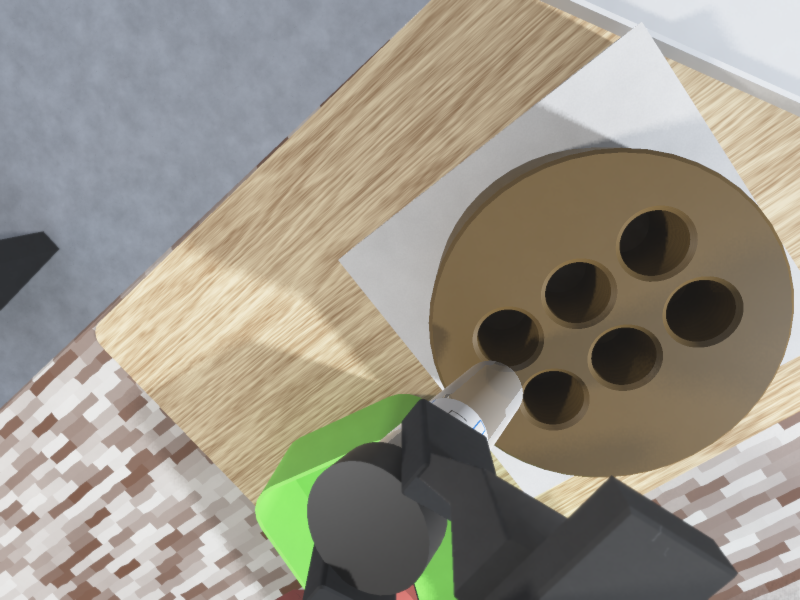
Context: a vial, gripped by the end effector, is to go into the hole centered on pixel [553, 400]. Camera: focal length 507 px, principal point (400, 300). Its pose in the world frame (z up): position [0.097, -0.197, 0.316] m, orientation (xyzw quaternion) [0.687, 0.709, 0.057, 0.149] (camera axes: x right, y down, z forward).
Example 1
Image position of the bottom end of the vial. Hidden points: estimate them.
(492, 389)
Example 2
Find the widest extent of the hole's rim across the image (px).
62 px
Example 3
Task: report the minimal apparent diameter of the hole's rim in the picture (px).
54 px
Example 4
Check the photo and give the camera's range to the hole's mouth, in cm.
24.4 cm
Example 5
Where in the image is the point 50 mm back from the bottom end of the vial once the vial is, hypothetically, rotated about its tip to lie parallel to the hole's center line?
(498, 457)
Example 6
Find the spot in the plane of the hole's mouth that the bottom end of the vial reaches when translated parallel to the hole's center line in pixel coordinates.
(491, 377)
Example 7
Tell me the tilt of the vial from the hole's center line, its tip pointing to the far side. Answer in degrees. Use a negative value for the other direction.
13
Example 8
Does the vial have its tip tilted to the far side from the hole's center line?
Yes
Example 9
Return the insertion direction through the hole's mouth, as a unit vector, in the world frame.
[0.00, 0.00, -1.00]
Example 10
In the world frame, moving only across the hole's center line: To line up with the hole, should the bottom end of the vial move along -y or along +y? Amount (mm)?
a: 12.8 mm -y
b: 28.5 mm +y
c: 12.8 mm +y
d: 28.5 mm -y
b
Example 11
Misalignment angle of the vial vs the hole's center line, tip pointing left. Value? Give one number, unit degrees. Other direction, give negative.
-14
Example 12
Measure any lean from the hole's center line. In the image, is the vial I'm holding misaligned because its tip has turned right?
Yes
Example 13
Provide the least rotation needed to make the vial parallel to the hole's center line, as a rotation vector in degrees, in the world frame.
[-17, 9, 0]
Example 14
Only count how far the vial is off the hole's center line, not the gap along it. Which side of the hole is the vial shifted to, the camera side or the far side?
The camera side, 16.5 mm.
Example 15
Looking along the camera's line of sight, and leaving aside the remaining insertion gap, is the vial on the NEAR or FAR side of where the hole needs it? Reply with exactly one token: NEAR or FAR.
NEAR
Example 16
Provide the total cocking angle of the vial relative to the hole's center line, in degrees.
19°
